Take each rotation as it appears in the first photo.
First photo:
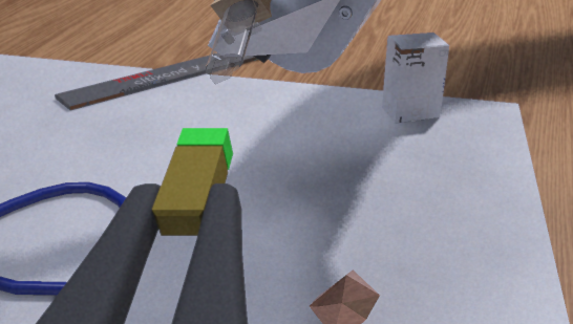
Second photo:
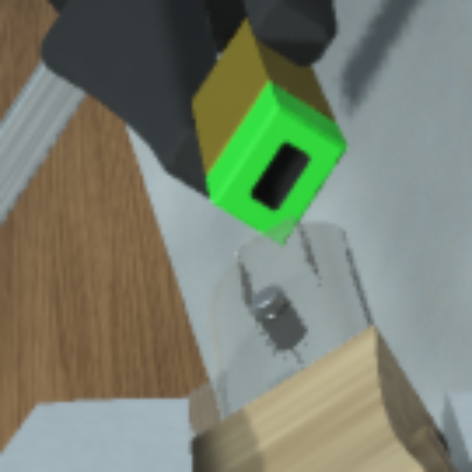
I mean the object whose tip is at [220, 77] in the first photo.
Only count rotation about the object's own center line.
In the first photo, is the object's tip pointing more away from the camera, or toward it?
Toward
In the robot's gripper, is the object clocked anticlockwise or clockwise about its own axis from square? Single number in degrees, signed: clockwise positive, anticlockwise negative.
+32
